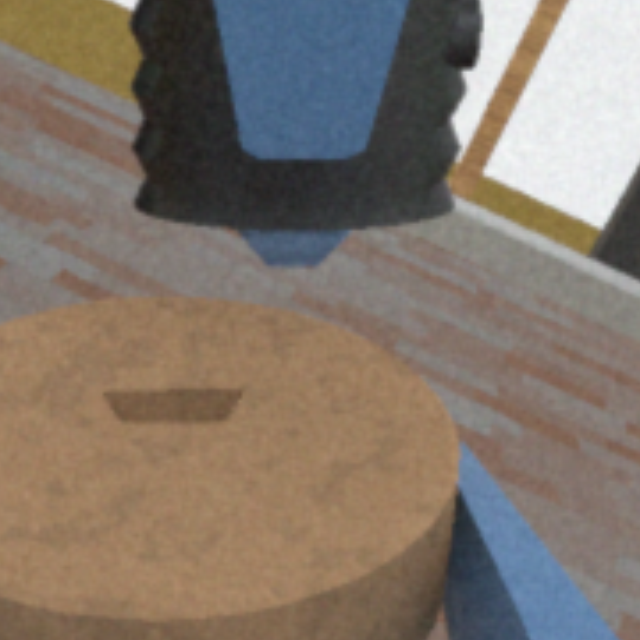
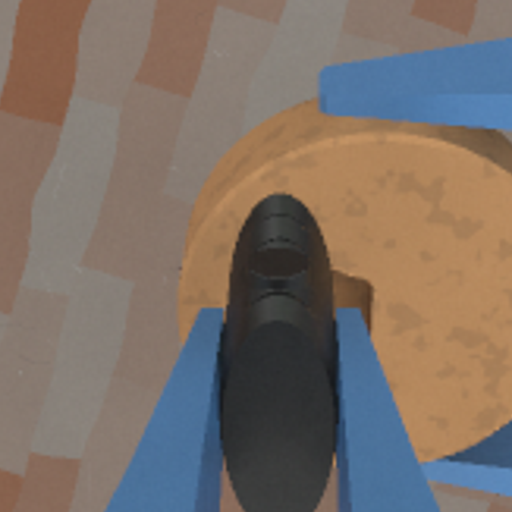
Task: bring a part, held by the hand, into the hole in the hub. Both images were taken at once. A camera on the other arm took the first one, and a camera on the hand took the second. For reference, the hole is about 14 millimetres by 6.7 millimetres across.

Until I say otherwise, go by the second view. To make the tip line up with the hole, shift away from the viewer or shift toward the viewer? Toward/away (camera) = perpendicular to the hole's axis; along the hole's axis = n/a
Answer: Away
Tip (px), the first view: (292, 259)
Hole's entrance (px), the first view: (172, 403)
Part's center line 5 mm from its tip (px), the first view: (294, 213)
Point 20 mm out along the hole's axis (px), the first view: (170, 216)
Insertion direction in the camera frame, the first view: [-0.01, 0.83, 0.55]
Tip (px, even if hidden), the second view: (281, 281)
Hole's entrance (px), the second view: (347, 313)
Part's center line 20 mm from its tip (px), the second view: (279, 369)
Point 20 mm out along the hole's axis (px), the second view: (353, 395)
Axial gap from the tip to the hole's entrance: 11.3 mm
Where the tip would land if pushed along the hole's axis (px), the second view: (282, 239)
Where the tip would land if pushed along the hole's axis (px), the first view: (288, 357)
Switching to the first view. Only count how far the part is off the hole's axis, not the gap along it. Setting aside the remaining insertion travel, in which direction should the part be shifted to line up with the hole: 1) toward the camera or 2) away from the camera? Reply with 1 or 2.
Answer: 1
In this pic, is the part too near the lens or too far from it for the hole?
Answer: Too far
